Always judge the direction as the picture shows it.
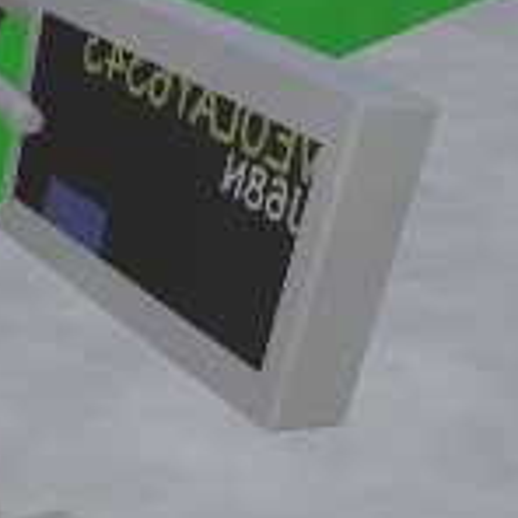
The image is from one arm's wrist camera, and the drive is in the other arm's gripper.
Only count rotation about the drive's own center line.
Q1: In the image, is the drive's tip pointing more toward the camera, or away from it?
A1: Toward
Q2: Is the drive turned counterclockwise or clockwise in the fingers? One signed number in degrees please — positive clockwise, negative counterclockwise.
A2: 6
